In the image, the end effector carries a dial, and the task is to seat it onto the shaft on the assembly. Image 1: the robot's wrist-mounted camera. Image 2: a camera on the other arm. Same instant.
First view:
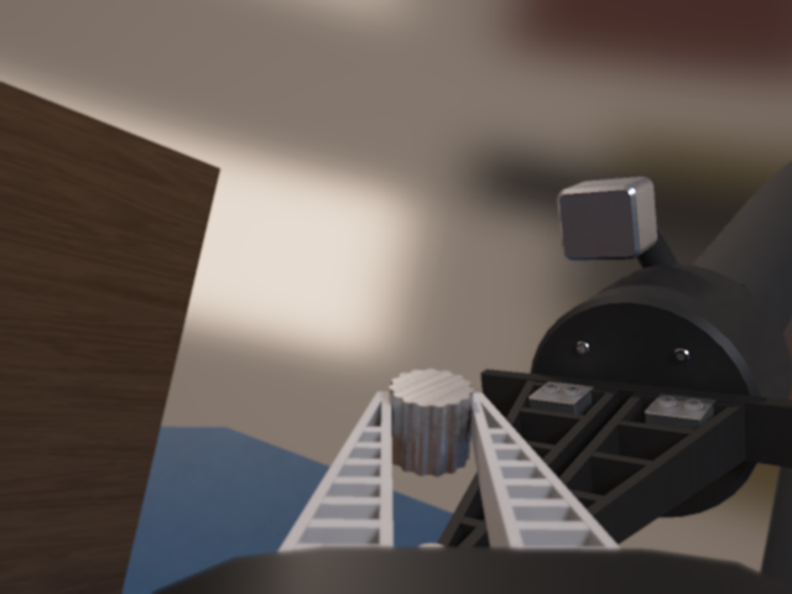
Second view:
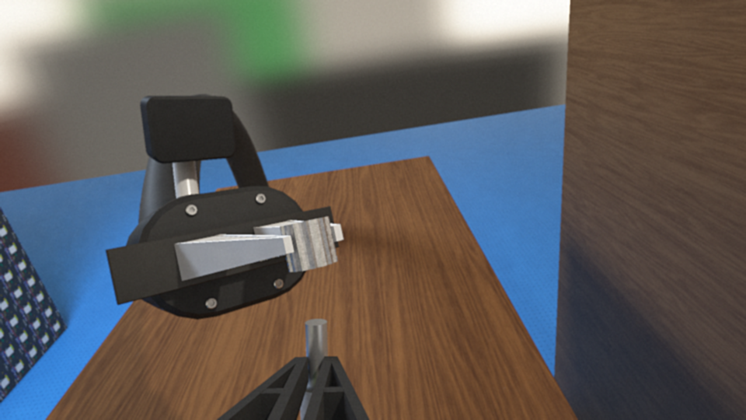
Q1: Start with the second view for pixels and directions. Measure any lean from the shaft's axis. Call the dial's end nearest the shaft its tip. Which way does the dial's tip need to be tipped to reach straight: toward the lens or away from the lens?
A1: Away from the lens, by 3.9°.
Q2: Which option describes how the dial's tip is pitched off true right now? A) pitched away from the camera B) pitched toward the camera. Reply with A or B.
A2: B
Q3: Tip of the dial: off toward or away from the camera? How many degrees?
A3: Toward, 3.9°
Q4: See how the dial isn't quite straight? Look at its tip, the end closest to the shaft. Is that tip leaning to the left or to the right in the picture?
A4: Right
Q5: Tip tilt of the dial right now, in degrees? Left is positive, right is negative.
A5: -10.0°
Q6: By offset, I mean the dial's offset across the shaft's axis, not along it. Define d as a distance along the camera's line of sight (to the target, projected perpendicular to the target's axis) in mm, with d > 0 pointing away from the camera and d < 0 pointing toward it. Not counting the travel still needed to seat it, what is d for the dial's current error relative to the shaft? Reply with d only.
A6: -3.8
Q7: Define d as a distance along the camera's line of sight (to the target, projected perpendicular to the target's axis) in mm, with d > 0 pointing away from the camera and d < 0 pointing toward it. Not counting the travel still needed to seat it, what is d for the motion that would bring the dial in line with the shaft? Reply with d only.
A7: 3.8
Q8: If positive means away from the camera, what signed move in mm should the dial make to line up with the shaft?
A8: +3.8 mm
